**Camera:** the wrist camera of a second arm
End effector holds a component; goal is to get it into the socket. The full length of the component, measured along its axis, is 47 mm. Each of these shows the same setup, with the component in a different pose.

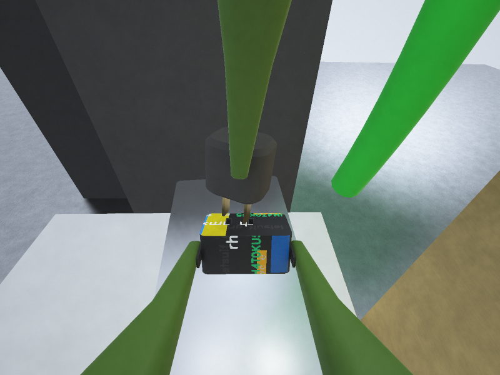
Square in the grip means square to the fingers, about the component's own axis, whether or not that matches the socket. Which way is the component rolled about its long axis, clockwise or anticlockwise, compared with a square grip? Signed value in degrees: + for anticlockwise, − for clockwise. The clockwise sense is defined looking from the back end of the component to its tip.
-23.1
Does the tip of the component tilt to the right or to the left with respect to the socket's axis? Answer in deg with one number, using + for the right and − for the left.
-4.4
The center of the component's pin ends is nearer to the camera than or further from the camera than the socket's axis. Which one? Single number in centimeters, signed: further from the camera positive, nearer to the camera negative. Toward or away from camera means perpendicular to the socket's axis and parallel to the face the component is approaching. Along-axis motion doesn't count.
-0.09
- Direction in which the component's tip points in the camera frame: [-0.10, 0.84, 0.54]

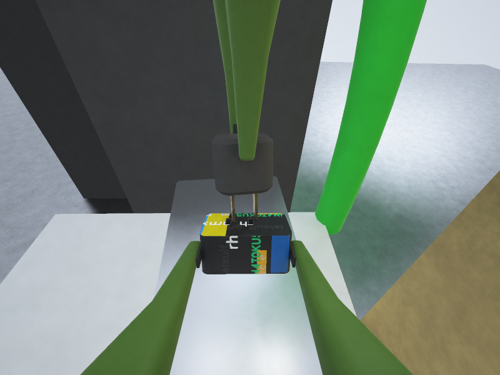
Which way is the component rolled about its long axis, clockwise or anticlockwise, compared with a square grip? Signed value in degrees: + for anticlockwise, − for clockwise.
-0.1
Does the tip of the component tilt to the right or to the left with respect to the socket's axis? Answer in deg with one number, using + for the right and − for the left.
1.8
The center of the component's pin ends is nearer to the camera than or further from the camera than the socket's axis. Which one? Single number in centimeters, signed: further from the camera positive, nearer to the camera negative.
0.20
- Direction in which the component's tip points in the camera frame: [0.03, 0.94, 0.33]

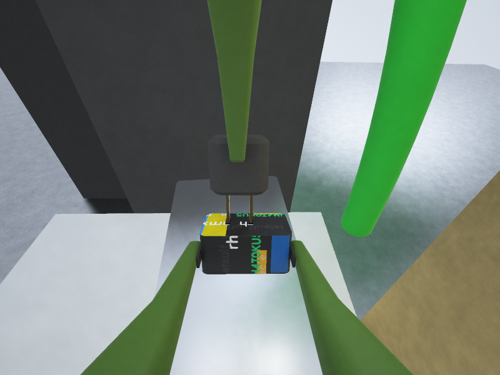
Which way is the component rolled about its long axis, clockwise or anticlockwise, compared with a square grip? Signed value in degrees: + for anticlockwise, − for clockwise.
0.0
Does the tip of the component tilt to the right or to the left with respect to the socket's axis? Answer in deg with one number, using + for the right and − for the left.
0.0
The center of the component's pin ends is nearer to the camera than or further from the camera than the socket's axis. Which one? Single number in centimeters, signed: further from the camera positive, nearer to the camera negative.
0.00
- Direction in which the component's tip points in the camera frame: [0.00, 0.95, 0.30]

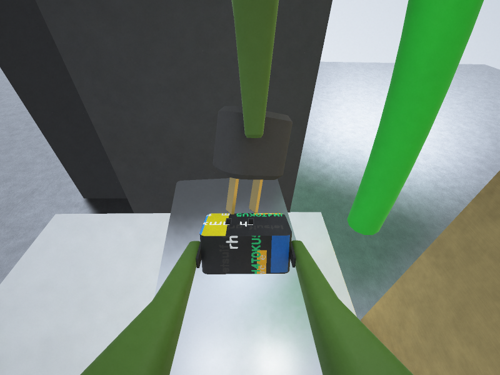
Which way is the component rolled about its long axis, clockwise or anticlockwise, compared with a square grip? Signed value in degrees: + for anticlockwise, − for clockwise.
27.5
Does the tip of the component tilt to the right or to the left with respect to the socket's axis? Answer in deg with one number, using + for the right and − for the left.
-8.1
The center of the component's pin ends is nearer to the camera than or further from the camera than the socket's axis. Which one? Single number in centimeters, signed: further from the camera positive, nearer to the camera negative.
-1.57
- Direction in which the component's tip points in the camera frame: [-0.14, 0.96, 0.25]
